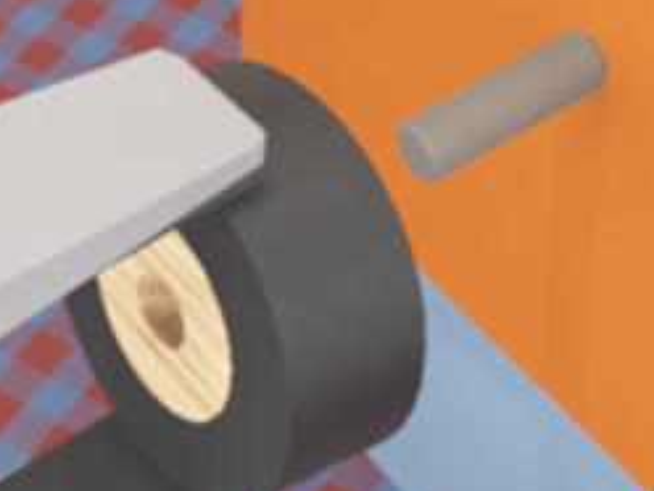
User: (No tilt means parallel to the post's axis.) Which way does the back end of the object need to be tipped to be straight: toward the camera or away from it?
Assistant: The back end needs to be tipped away from the camera.
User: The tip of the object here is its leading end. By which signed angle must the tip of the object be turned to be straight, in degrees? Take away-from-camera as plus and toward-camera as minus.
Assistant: -7°
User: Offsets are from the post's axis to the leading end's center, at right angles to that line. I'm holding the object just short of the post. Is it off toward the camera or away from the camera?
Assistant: It's off toward the camera.
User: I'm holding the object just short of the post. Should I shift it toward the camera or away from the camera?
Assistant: I should shift it away from the camera.
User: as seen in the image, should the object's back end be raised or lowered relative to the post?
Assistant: it should be lowered.
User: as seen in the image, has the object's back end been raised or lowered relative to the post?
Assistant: it's been raised.
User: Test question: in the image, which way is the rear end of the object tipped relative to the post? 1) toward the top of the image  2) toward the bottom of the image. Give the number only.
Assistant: 1
